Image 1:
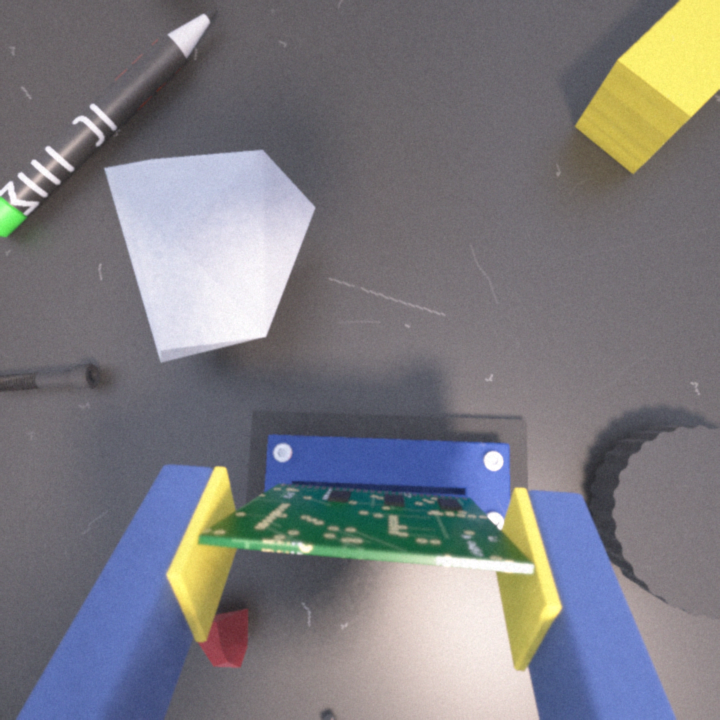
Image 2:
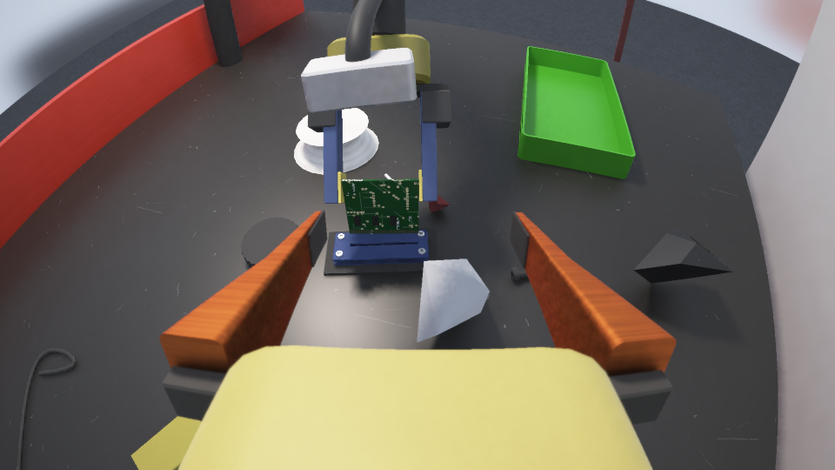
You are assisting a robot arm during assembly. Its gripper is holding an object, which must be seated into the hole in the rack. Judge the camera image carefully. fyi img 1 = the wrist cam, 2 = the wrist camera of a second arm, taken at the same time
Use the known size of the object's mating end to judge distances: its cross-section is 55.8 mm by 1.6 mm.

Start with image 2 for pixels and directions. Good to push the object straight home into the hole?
No. Move the object 1.2 mm left and 0.5 mm away from the camera. Then guide it straight in.
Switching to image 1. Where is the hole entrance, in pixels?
x=377, y=488
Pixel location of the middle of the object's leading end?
x=372, y=493
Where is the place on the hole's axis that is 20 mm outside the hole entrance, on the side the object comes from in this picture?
x=376, y=498
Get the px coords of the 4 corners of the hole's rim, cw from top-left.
x=291, y=480, x=465, y=488, x=465, y=495, x=291, y=488
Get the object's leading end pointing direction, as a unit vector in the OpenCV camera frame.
[0.07, 0.12, 0.99]
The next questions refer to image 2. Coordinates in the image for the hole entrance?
x=383, y=243
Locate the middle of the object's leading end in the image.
x=384, y=232
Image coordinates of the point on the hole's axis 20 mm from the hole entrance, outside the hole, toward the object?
x=381, y=227
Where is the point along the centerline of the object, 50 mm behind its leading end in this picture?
x=380, y=185
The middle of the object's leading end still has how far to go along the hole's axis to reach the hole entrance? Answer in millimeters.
13.9 mm
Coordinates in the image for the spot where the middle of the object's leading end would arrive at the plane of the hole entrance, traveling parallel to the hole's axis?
x=385, y=244
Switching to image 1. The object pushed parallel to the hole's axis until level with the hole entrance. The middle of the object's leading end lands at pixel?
x=373, y=486
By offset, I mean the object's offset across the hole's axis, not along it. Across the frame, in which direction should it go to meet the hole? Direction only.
right
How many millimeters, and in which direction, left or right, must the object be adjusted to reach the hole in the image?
1.2 mm, right
